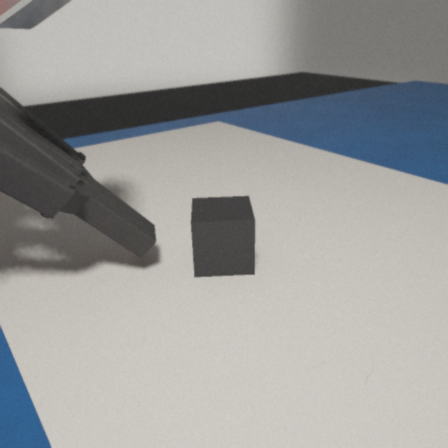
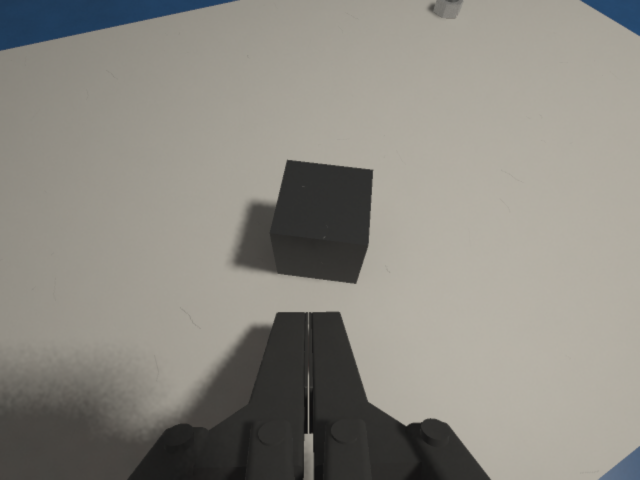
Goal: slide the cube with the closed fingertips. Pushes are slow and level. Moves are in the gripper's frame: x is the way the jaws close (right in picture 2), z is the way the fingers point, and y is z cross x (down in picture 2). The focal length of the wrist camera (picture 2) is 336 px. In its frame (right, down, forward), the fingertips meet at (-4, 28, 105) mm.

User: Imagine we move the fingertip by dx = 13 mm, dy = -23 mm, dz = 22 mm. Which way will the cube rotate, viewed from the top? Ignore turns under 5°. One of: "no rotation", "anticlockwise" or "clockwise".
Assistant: anticlockwise
